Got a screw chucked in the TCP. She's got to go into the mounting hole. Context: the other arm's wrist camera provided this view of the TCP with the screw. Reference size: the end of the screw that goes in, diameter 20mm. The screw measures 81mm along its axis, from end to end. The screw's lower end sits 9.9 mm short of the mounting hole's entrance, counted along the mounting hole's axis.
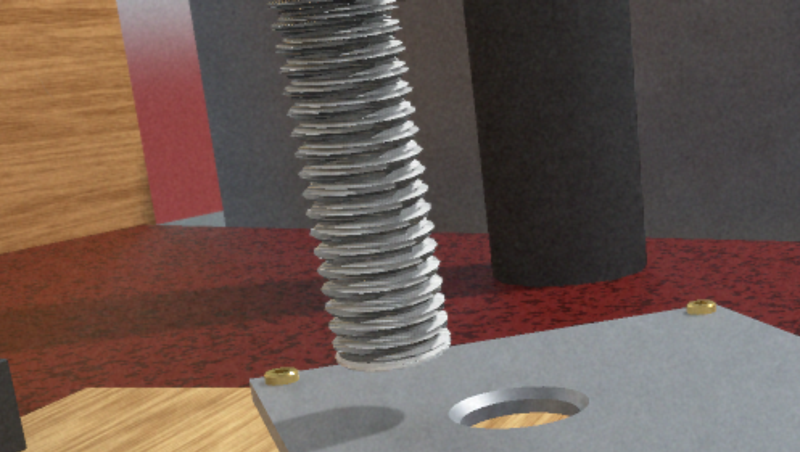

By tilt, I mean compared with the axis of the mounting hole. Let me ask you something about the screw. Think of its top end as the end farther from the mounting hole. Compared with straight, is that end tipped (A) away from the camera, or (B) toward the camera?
B
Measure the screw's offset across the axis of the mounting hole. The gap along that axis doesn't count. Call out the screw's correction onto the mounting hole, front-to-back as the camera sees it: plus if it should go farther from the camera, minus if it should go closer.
-7 mm
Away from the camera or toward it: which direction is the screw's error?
Away from the camera.
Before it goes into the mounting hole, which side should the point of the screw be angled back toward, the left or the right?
It should be angled back toward the left.
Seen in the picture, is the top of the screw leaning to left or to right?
left
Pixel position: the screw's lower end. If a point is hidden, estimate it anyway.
(394, 352)
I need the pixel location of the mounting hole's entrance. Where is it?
(519, 406)
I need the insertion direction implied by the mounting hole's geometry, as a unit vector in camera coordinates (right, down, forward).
[0.07, 0.96, 0.29]
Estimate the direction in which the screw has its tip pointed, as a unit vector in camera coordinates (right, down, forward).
[0.09, 0.92, 0.38]
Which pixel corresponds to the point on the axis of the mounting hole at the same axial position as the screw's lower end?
(513, 349)
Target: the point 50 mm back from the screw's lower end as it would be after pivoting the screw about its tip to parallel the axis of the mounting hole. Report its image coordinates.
(354, 47)
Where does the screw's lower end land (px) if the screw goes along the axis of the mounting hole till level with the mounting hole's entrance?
(401, 408)
